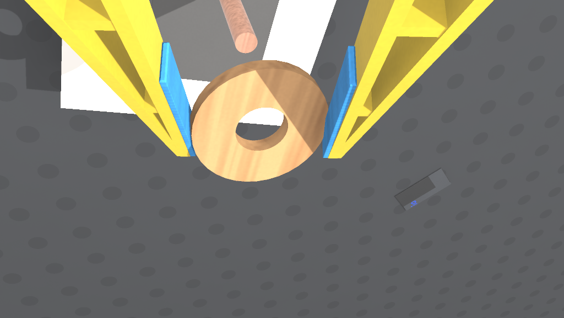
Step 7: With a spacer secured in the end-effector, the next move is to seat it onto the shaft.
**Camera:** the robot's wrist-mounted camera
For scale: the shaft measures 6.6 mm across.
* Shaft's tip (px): x=246, y=43
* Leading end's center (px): x=258, y=119
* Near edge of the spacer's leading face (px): x=237, y=64
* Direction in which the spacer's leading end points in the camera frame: [-0.25, -0.65, 0.72]
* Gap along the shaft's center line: 0.0362 m
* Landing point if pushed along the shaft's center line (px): x=232, y=44

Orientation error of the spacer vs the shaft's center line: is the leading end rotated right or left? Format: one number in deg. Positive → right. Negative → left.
-1.1
